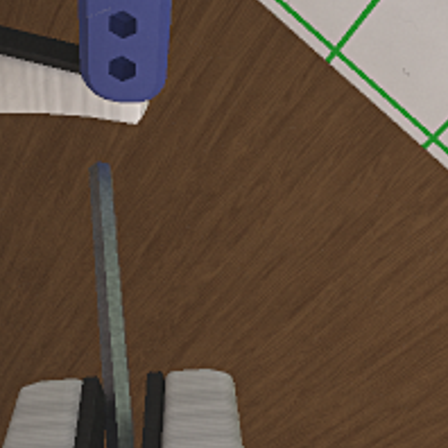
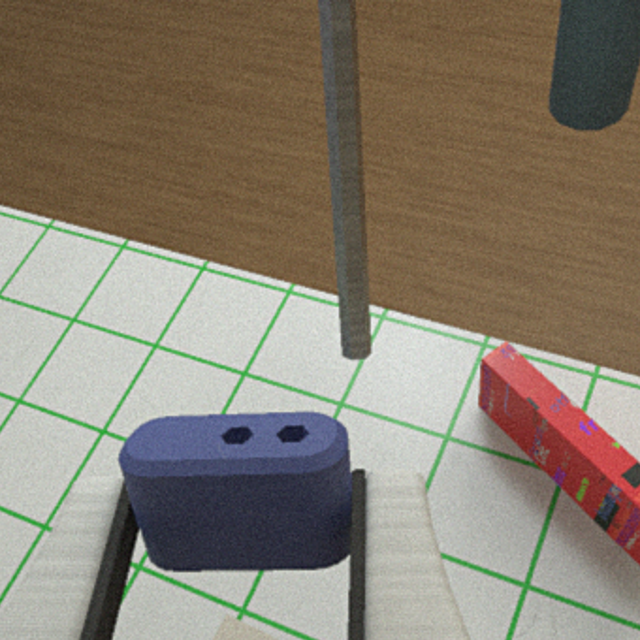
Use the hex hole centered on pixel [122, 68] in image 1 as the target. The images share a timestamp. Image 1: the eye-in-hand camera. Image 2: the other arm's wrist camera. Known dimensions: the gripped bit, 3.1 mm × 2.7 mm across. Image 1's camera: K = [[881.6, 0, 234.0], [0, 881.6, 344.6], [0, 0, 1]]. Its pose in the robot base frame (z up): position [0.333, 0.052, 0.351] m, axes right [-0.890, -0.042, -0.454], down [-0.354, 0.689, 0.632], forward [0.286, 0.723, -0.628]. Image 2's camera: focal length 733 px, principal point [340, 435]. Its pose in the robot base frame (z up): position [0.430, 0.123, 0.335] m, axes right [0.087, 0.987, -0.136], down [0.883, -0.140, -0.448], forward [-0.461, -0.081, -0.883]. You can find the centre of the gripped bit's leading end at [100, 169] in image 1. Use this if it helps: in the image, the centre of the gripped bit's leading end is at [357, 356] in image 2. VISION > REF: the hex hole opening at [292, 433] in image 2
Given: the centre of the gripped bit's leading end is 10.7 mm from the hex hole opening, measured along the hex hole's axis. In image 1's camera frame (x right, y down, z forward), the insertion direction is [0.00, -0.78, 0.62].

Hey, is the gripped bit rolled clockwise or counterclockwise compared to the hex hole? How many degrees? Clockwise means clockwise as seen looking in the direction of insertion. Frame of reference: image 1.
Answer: counterclockwise, 13°
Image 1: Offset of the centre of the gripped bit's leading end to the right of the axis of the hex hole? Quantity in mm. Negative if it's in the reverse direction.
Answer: -1.0
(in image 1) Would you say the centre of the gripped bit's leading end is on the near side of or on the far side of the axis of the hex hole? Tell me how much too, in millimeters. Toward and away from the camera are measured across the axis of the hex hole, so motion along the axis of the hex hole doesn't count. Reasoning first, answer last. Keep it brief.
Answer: Image 1: leading end at [100, 169], hex hole at [122, 68]
Image 2: leading end at [357, 356], hex hole at [292, 433]
Let g be the gap along the axis, d the offset away from image 1's camera, and s the offset to the right in image 1
s ≈ -1.0 mm
In image 1 it looks 12.8 mm out along the axis: 0.57 g + 0.82 d + 0.01 s = 12.8
In image 2 it looks 6.9 mm out along the axis: 0.82 g - 0.16 d + 0.54 s = 6.9
Solving: g = 10.7 mm, d = 8.2 mm
So: far side, 8.2 mm
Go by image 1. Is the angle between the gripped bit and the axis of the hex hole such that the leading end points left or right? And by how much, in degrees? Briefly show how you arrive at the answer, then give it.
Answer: Leading end at [100, 169]
30 mm back along its center line: [114, 353]
If it were straight, that would be at [74, 352]
The difference has a component of 39.3 px right
At about 9.35 px/mm, that's 39.3 / 9.35 = 4.2 mm
Its tail end leans asin(4.2 / 30) = 8° that way, so its leading end points left
So: left, 8°
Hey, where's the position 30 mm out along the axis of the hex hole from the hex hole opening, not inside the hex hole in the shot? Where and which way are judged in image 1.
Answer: [101, 230]
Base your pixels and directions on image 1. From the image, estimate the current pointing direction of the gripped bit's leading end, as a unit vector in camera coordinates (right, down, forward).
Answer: [-0.14, -0.78, 0.60]
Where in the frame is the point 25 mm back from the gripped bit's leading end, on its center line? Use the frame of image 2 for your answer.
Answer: [341, 82]
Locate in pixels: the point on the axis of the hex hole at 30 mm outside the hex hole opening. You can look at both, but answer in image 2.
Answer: [255, 159]
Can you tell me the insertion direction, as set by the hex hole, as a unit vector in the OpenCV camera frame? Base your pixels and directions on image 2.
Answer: [0.07, 0.81, 0.58]
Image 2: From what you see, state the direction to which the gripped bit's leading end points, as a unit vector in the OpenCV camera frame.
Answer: [0.06, 0.89, 0.46]
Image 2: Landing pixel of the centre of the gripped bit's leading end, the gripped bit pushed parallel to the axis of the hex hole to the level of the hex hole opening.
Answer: [363, 441]
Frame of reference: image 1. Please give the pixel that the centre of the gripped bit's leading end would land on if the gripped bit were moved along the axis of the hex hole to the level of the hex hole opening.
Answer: [107, 118]
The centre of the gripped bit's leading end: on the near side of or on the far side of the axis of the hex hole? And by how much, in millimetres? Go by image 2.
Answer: near side, 2.9 mm
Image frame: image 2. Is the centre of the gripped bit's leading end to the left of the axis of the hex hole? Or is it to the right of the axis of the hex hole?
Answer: right
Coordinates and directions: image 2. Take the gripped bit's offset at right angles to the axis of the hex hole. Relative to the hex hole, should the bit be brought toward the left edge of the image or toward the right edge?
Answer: It should be brought toward the left edge.
